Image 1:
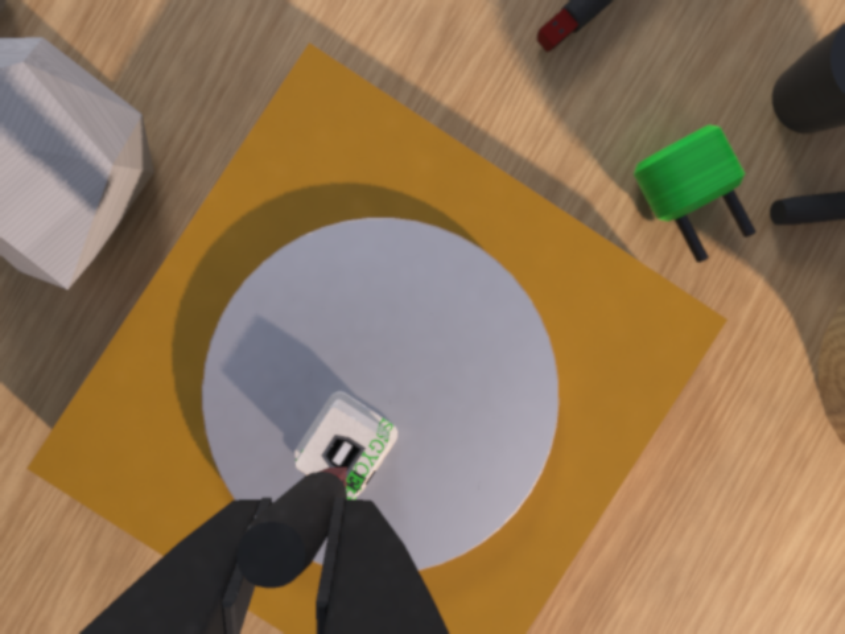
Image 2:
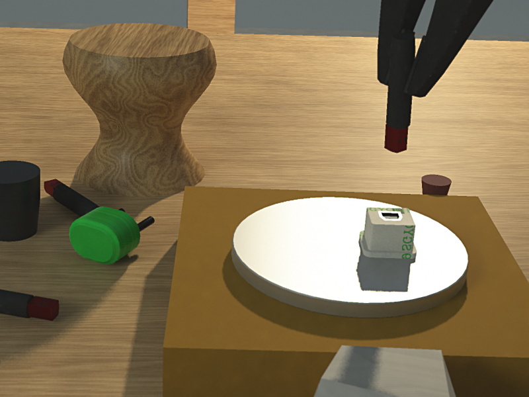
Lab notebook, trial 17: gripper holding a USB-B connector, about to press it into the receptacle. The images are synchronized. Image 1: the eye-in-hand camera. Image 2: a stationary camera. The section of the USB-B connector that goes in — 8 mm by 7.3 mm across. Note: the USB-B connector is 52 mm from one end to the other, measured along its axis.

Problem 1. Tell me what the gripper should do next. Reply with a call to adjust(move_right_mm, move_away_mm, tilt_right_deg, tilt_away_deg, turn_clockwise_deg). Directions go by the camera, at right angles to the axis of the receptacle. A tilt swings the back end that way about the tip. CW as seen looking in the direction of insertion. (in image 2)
adjust(0.8, -0.1, 2, 6, 33)
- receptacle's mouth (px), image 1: x=342, y=454
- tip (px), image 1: x=330, y=485
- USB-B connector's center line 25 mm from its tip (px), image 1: x=308, y=510
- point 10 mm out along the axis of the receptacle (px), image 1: x=338, y=462
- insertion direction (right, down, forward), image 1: [-0.03, 0.00, 1.00]
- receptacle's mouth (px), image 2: x=390, y=215
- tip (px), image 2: x=396, y=149
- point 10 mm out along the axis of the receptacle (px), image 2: x=392, y=195
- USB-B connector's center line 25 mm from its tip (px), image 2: x=399, y=96
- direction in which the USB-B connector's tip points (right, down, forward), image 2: [0.01, 0.88, 0.48]
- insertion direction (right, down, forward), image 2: [-0.05, 0.92, 0.40]
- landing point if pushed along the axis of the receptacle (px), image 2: x=389, y=215
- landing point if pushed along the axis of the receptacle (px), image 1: x=344, y=452
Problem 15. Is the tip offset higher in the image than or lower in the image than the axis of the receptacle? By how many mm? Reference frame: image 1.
higher, 0.5 mm
